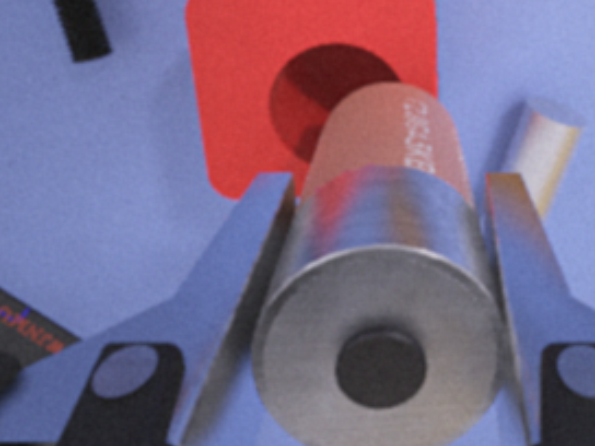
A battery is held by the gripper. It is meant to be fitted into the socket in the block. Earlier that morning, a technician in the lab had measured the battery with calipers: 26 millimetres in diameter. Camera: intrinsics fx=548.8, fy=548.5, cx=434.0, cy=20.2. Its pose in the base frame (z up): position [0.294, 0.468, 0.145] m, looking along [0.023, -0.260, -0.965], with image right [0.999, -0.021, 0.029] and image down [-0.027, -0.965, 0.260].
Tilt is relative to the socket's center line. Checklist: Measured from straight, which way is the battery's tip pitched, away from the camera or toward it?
The tip is pitched 3° away from the camera.

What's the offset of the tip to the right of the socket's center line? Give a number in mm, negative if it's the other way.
11.2

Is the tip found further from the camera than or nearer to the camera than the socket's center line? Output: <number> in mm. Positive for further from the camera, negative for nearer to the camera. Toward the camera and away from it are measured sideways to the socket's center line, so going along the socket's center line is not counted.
3.7

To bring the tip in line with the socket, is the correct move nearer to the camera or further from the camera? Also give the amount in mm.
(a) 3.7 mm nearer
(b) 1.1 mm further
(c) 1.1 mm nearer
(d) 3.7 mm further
a

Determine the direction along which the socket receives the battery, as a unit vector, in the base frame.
[0.00, 0.00, -1.00]

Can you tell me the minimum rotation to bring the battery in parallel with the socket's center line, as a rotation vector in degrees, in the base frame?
[3, -2, 0]

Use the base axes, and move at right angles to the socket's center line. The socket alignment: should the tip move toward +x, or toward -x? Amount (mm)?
-x, 10.0 mm

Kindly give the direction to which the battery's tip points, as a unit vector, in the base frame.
[-0.03, -0.05, -1.00]

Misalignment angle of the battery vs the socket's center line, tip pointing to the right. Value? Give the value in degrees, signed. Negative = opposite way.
-1

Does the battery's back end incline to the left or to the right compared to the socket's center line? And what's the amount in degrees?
right, 1 degree

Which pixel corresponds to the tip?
(390, 147)

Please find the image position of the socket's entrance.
(338, 109)

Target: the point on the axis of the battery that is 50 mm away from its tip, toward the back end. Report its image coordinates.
(381, 362)

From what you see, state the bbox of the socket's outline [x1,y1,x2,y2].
[268, 43, 407, 170]

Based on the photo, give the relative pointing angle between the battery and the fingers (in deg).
7 degrees

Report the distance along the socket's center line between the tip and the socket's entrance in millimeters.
4.4 mm

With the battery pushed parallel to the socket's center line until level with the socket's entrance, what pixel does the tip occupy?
(391, 136)

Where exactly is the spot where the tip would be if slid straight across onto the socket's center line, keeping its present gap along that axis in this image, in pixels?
(335, 118)
